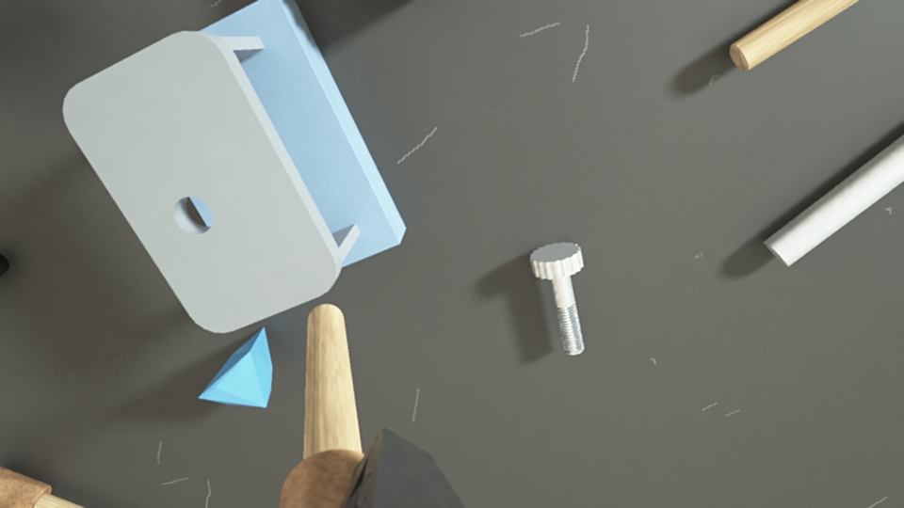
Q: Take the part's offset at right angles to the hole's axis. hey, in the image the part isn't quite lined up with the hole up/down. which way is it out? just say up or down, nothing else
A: down

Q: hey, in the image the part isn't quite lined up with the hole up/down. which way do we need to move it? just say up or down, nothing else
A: up

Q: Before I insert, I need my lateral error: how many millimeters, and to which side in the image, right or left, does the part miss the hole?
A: 27.3 mm, right

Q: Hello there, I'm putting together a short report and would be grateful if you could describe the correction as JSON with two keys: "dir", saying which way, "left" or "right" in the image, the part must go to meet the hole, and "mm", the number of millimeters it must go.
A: {"dir": "left", "mm": 27.3}

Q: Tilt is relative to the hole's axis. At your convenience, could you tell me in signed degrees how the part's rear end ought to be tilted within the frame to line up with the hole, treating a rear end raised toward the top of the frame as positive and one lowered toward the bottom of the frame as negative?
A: -6°

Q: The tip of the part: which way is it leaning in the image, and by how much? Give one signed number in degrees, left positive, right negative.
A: 16°

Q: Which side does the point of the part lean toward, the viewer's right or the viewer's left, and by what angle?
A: The viewer's left, 16°

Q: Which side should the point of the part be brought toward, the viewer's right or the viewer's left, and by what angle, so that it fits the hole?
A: The viewer's right, 16°
